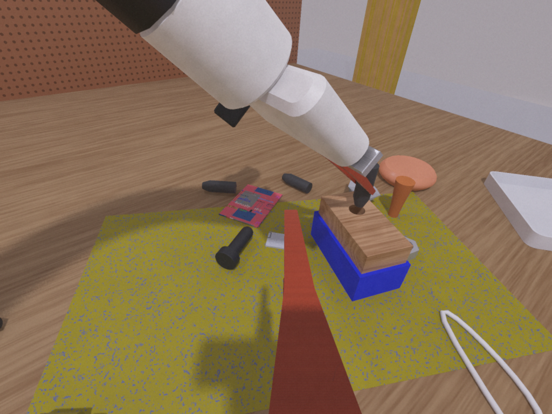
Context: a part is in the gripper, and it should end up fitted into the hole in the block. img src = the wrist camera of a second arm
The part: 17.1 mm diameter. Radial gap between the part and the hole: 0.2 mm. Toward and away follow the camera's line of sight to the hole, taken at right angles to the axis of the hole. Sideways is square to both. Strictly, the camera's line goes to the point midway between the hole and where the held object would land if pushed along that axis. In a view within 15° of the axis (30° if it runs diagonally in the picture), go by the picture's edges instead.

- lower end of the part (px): (359, 204)
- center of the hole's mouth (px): (356, 209)
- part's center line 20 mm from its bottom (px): (363, 188)
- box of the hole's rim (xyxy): [348, 204, 365, 214]
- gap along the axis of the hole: 7.4 mm
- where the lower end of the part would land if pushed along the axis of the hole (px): (357, 210)
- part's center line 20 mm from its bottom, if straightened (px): (363, 188)
